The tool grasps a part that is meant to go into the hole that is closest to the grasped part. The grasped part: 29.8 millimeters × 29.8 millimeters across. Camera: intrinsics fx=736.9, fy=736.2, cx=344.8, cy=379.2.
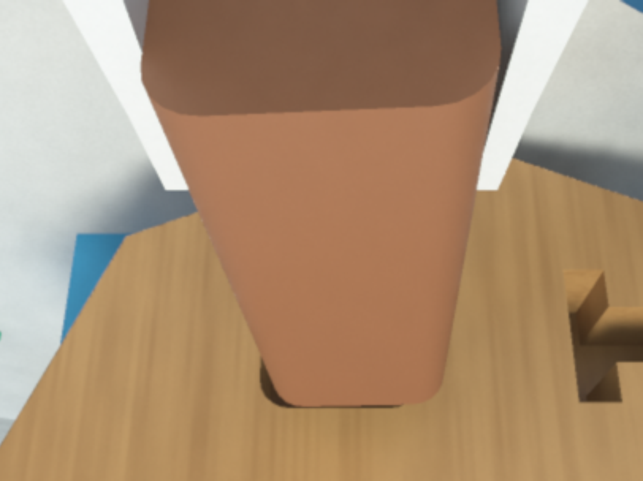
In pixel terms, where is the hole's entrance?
[340, 334]
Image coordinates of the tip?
[357, 326]
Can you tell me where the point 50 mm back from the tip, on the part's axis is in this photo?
[337, 144]
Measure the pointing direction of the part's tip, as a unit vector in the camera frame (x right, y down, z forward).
[0.06, 0.35, 0.93]
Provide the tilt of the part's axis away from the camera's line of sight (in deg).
25°
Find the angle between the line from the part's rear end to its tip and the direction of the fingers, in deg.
3°
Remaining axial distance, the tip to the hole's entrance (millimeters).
11.3 mm
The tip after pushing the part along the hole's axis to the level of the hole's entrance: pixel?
[356, 351]
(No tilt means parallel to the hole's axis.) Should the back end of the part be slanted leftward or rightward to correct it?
It should be slanted rightward.
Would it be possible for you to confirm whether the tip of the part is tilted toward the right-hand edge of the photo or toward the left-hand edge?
It is tilted toward the right-hand edge.
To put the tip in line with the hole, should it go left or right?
left
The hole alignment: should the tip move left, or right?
left
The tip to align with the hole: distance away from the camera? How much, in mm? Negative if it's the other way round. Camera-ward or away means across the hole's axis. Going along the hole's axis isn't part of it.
3.7
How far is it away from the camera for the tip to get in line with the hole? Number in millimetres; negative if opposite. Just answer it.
3.7
